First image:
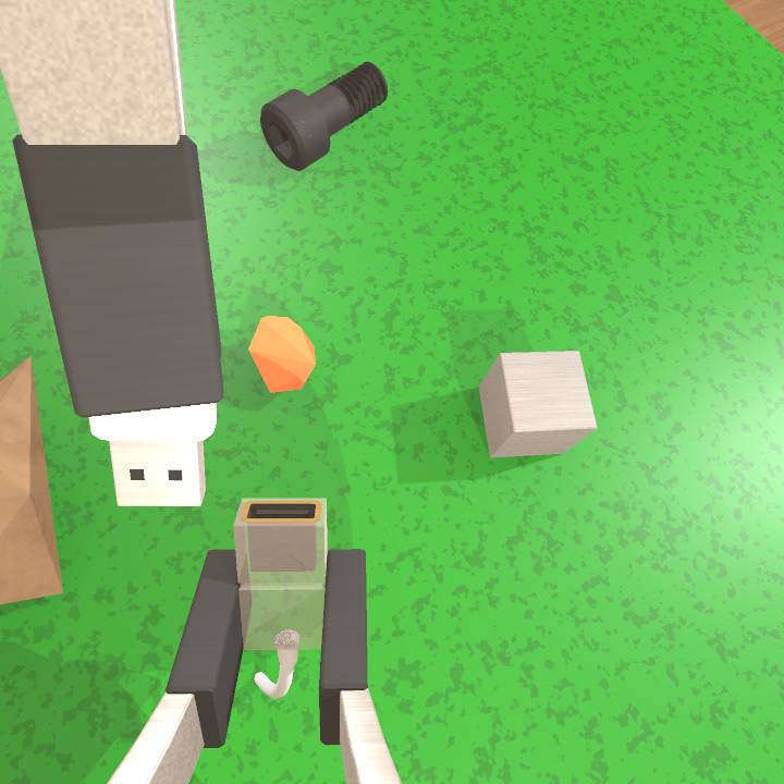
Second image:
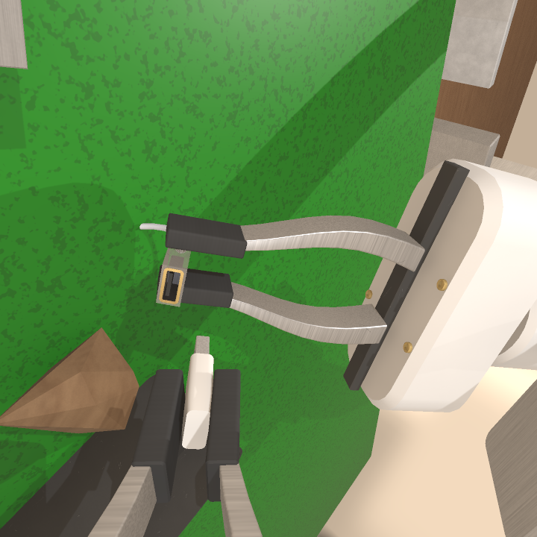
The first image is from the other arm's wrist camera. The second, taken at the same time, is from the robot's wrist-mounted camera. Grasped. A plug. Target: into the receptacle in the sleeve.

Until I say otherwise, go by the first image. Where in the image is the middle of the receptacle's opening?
[281, 511]

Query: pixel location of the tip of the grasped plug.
[163, 498]

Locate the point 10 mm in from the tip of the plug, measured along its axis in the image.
[157, 441]

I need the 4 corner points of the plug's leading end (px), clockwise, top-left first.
[126, 489], [206, 490], [200, 507], [116, 507]

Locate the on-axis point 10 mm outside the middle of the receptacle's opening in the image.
[279, 464]

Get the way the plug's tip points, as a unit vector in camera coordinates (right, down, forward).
[-0.09, 0.91, 0.41]

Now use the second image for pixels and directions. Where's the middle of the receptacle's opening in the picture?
[171, 286]

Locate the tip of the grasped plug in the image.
[200, 349]

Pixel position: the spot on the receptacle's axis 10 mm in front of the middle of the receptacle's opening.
[167, 302]

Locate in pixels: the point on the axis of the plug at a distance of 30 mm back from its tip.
[197, 414]

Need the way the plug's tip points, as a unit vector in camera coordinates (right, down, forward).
[-0.12, -0.44, 0.89]

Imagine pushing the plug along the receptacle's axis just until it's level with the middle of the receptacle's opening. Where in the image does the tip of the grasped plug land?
[203, 328]

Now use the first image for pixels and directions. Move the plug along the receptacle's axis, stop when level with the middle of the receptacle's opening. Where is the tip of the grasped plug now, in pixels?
[171, 563]

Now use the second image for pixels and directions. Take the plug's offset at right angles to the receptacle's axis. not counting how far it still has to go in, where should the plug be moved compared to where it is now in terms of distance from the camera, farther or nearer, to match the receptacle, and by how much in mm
nearer, 16 mm

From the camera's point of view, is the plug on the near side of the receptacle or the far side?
The far side.

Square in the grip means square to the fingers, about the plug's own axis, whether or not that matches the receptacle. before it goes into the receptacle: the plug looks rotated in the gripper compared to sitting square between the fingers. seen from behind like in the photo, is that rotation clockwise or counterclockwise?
clockwise

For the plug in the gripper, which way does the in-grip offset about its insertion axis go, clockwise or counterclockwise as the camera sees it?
clockwise

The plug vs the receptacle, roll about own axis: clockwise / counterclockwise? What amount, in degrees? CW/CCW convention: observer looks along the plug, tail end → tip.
counterclockwise, 3°

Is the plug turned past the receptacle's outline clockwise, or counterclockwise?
counterclockwise

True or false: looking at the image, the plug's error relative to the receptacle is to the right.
True

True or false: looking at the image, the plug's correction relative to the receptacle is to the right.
False

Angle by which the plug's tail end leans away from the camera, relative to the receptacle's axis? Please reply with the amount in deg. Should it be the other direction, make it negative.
-3

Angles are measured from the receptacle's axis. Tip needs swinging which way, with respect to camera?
Toward the camera.

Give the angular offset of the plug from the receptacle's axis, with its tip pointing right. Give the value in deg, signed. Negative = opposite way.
-2

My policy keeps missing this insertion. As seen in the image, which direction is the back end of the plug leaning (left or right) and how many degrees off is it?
Right, 2 degrees

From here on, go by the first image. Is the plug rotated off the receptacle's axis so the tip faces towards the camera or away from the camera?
away

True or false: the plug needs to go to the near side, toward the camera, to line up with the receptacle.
False
